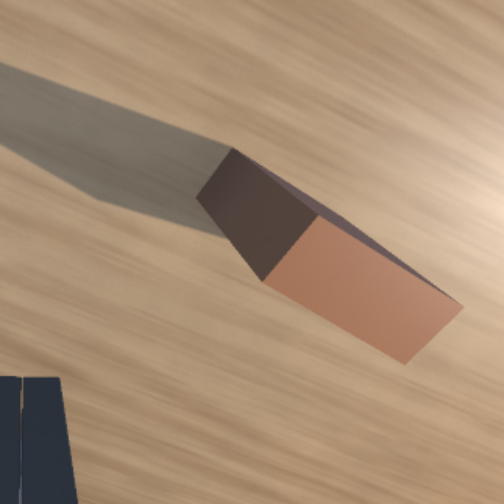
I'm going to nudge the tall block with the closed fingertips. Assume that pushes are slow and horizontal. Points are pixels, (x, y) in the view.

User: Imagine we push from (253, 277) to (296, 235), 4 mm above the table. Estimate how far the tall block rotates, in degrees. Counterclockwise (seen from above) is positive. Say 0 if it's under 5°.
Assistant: 26
